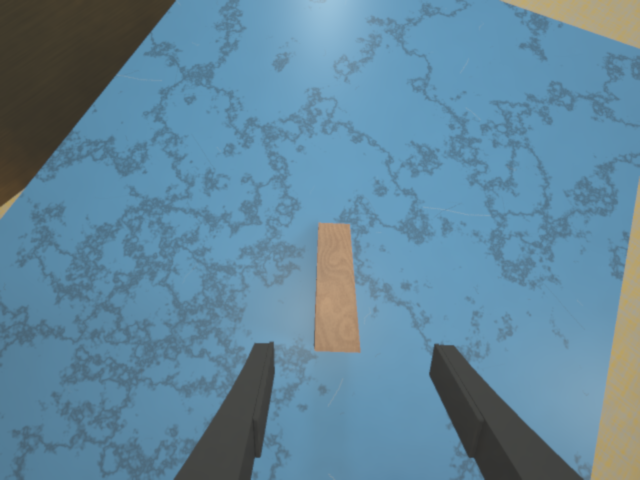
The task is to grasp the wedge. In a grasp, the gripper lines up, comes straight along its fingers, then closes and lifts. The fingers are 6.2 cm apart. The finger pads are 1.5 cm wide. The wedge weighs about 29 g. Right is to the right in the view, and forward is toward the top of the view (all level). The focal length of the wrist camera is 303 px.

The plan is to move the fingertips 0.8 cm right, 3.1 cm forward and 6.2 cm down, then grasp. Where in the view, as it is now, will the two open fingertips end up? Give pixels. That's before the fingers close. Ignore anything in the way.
[300, 294] and [400, 296]

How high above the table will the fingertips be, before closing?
1.5 cm

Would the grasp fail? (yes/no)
no

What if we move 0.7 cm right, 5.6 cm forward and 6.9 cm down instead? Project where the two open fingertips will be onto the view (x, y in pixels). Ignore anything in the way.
[300, 256] and [393, 258]

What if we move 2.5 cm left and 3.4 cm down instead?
[231, 351] and [355, 352]

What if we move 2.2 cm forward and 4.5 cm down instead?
[285, 306] and [396, 308]

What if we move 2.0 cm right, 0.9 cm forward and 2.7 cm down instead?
[322, 332] and [447, 334]
